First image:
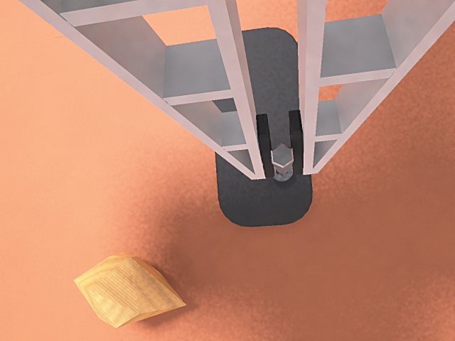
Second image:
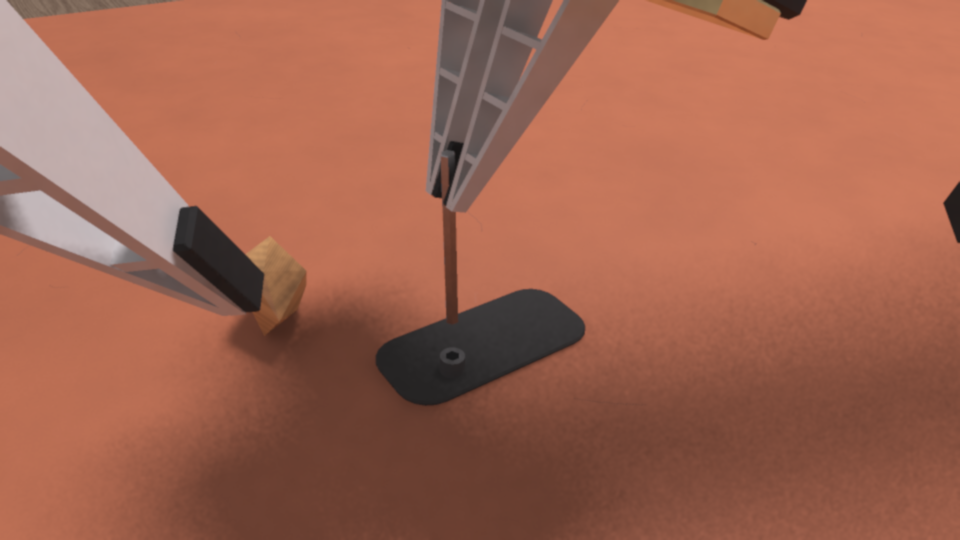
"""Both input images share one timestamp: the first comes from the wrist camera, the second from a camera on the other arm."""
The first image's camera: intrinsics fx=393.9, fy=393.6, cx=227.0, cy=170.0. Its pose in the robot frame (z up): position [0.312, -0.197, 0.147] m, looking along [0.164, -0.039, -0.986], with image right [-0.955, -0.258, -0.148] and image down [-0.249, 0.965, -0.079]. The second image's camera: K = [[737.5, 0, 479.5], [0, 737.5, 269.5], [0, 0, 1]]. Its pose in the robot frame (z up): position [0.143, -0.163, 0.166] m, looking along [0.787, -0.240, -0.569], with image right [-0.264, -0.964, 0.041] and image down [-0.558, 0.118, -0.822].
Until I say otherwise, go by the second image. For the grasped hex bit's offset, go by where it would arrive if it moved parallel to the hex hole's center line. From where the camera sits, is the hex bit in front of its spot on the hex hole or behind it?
in front

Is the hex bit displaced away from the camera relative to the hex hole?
No

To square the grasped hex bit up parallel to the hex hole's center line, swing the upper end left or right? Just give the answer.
right

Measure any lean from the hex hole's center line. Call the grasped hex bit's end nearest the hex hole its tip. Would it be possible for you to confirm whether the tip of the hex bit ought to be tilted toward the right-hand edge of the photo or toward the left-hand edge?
It ought to be tilted toward the left-hand edge.

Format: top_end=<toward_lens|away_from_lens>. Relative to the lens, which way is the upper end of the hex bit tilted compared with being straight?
top_end=toward_lens

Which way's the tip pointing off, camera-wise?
Away from the camera.
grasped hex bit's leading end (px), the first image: [283, 167]
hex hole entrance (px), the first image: [281, 169]
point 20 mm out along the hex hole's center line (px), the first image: [281, 163]
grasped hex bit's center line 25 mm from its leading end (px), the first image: [282, 164]
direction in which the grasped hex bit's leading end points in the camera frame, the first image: [0.14, 0.03, 0.99]
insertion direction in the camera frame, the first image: [0.15, 0.08, 0.99]
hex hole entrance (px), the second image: [452, 355]
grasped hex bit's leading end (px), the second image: [452, 320]
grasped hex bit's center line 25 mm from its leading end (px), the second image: [450, 254]
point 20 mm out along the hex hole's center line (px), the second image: [453, 306]
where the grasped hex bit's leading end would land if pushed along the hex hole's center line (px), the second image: [451, 357]
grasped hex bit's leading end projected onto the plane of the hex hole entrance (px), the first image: [283, 171]

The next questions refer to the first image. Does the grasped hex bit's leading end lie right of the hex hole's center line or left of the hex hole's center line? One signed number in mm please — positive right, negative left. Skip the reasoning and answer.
+0.5

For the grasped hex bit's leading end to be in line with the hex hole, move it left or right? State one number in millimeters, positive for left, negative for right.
+0.5
